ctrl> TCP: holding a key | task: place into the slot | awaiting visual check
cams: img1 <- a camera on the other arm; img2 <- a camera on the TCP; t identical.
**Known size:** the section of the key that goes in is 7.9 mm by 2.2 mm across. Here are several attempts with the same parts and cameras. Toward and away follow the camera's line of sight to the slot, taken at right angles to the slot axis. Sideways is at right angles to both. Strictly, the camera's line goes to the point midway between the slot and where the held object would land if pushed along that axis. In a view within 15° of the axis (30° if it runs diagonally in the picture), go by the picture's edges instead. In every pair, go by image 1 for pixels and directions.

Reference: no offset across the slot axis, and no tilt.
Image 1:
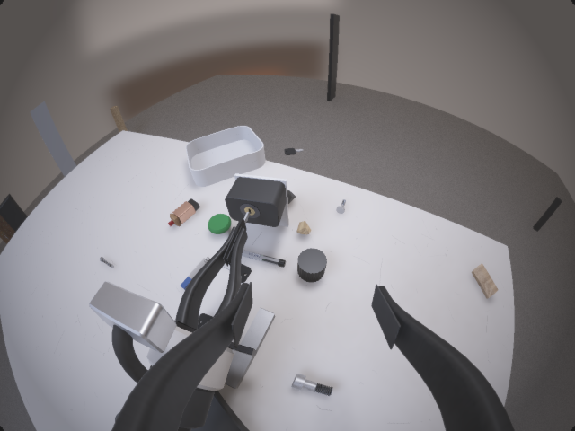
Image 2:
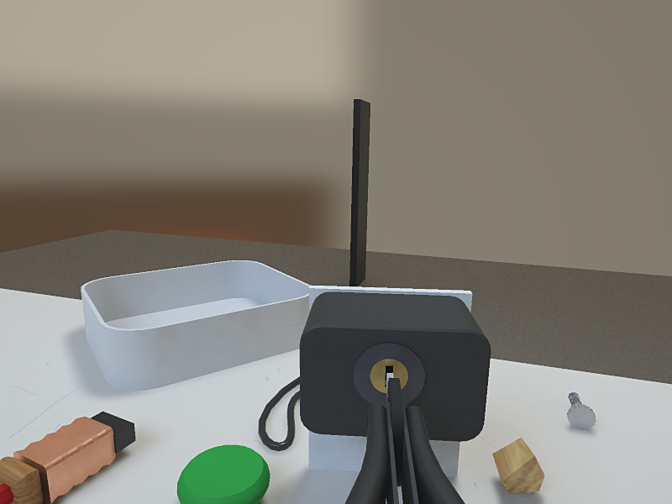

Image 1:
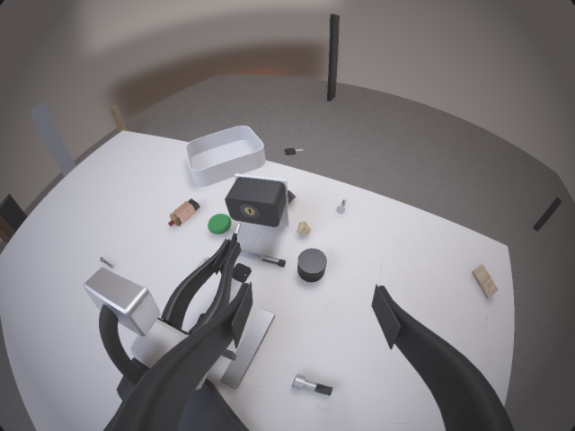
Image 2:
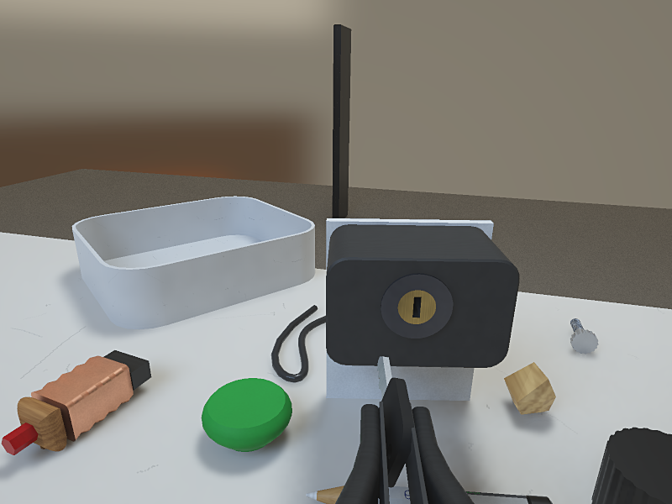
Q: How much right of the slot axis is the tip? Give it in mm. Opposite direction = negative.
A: -4.8
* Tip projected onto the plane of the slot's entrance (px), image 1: (242, 217)
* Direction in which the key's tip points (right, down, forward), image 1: [0.19, -0.83, 0.53]

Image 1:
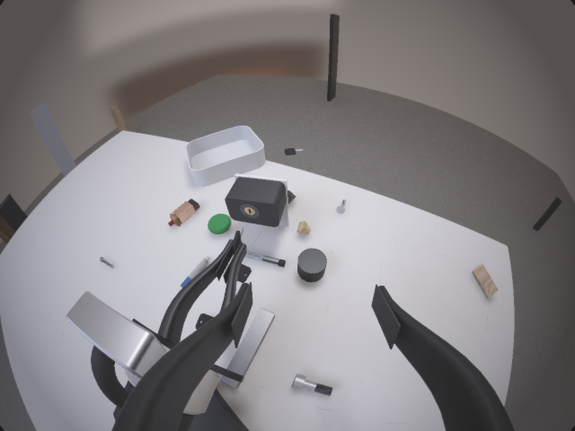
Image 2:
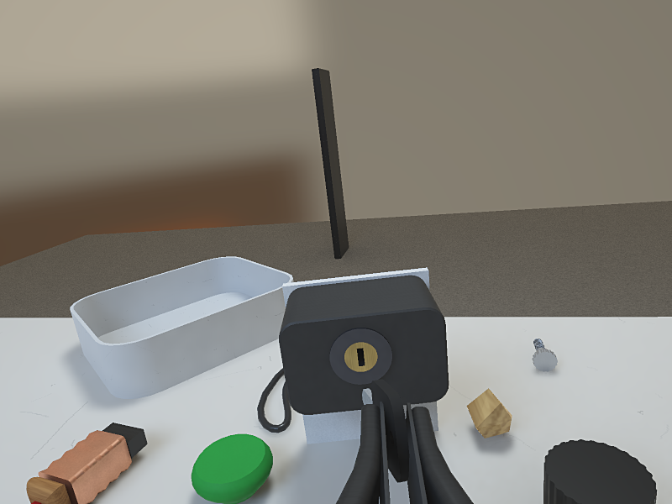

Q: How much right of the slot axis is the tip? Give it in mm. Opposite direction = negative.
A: +0.6
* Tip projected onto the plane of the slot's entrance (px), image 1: (249, 212)
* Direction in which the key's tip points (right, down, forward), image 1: [0.03, -0.54, 0.84]

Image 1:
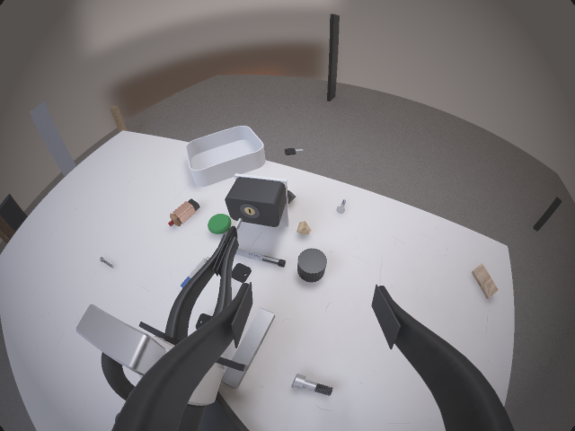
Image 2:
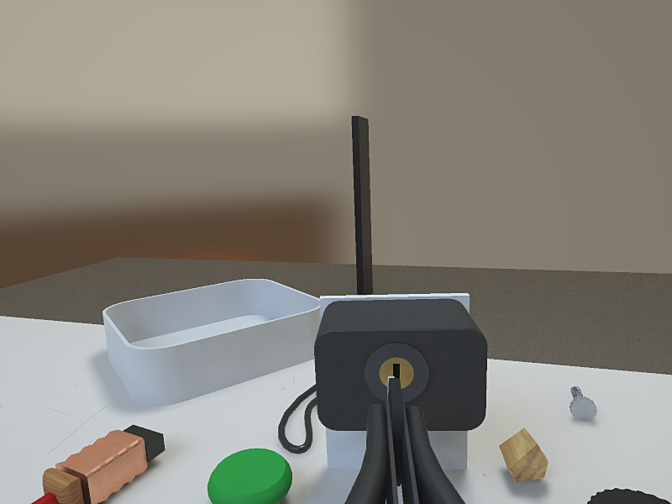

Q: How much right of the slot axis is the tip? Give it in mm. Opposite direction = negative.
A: -5.3
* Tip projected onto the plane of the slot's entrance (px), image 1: (246, 207)
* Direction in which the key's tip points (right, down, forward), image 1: [0.24, -0.72, 0.65]
